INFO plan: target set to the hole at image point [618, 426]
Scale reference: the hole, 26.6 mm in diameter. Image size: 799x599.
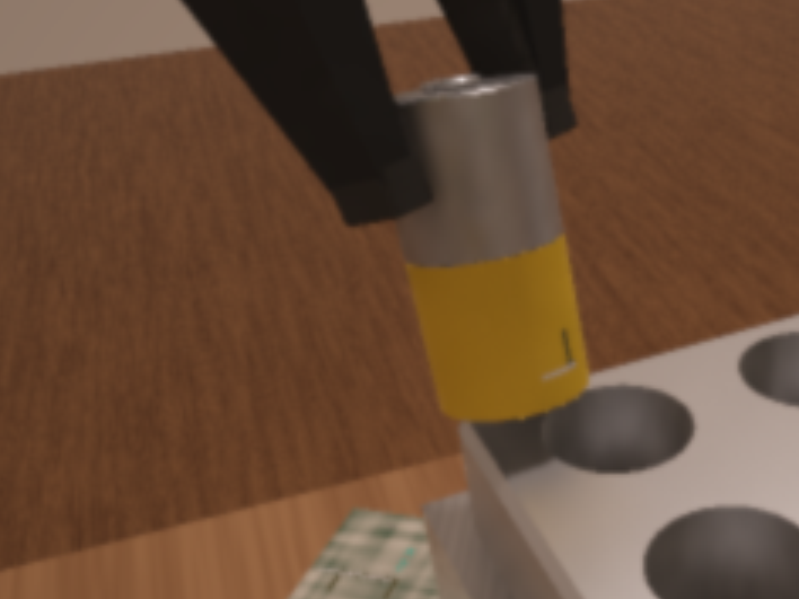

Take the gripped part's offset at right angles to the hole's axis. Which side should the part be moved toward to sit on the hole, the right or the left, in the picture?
right
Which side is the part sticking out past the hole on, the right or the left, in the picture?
left
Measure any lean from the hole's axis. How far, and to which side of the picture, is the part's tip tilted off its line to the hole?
5.4° to the right
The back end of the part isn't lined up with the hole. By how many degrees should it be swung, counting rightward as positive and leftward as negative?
+5.4°
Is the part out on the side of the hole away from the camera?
Yes
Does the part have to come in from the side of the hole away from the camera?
Yes
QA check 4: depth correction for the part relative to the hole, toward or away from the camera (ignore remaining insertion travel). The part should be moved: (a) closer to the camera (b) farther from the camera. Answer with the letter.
a
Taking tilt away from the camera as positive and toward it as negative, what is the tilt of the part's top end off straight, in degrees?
+13.4°
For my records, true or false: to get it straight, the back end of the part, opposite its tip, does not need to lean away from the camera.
True
